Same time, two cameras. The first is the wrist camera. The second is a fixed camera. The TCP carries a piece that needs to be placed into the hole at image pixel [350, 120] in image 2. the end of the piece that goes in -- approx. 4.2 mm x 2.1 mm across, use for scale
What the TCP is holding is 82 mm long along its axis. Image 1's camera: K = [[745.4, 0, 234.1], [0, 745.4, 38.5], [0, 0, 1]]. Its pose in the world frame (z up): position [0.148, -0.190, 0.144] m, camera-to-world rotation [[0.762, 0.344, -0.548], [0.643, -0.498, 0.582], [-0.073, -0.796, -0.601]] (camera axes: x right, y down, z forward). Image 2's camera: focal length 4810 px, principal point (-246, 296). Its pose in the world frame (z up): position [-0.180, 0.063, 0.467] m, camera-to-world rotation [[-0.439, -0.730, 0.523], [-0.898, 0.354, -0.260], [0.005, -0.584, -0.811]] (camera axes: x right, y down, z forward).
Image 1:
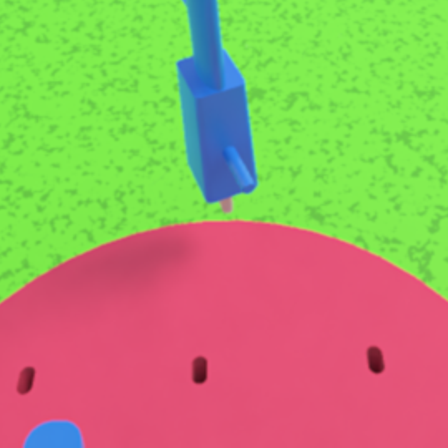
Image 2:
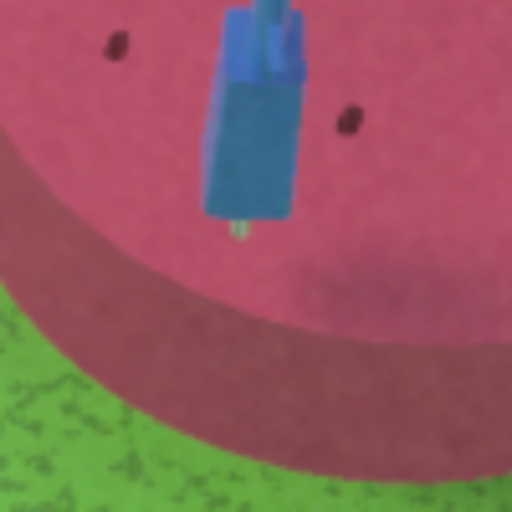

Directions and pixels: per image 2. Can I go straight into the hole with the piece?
Not yet. Turn the piece 20° clockwise, as seen from its upper end. Move the piece 10.5 mm right and 24.4 mm away from the camera. Then push it straight in.
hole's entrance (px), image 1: (199, 370)
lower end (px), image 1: (225, 205)
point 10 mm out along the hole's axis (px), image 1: (193, 335)
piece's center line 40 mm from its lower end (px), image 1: (204, 29)
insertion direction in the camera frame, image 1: [0.07, 0.80, 0.60]
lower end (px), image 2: (239, 224)
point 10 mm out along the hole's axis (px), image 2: (359, 66)
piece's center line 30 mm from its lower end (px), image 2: (264, 55)
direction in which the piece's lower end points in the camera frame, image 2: [0.00, 0.58, 0.81]
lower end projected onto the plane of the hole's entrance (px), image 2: (232, 273)
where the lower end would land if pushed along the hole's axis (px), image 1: (229, 238)
